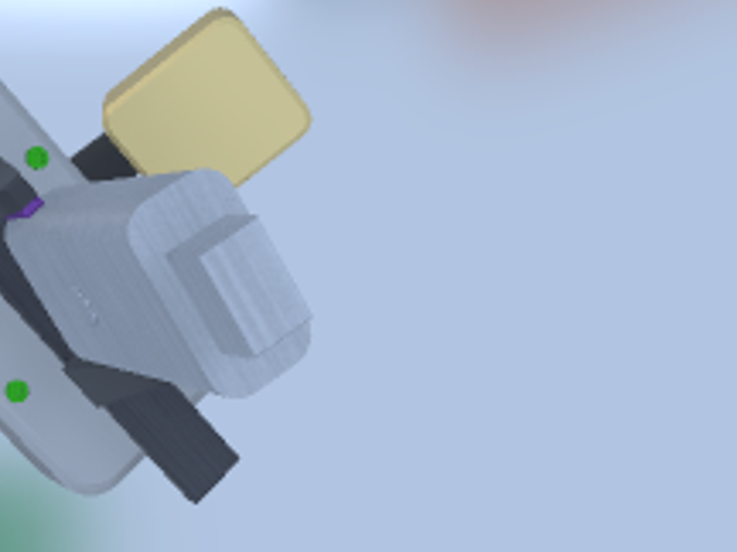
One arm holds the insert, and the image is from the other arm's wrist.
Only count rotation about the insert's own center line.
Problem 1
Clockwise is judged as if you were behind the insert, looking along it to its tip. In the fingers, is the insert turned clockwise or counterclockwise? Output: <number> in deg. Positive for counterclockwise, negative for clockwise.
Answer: 11
